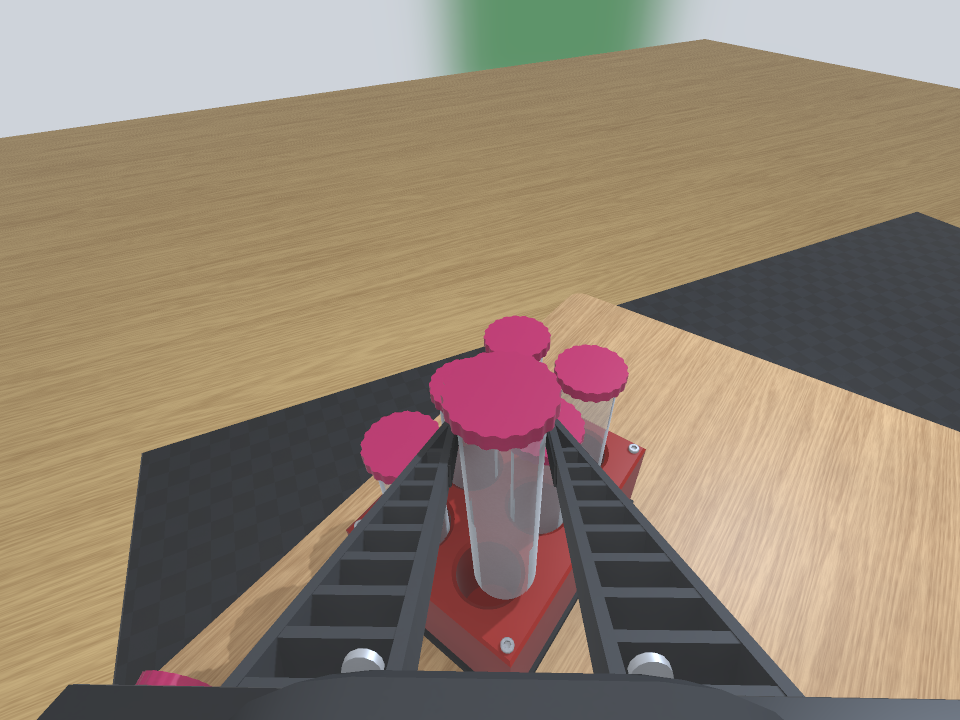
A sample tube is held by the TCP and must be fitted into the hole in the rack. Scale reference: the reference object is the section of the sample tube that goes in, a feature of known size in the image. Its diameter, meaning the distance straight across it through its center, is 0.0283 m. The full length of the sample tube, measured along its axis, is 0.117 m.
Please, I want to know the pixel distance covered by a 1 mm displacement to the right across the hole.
2.1
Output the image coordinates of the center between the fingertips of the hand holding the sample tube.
(501, 427)
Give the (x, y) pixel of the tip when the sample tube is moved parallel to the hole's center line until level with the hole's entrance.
(504, 575)
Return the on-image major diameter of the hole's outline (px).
65 px
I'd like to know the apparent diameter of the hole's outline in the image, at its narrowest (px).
65 px
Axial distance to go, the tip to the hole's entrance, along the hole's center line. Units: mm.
7.5 mm
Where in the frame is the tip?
(504, 568)
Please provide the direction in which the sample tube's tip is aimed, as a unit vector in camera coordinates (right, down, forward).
[0.04, 0.74, 0.67]
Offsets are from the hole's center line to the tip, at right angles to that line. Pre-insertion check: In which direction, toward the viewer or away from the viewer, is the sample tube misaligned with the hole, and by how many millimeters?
Toward the viewer, 2.4 mm
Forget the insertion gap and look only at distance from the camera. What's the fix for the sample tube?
Move it away from the camera.
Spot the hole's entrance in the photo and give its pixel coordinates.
(488, 570)
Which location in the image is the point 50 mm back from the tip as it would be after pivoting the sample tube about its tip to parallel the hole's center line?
(504, 510)
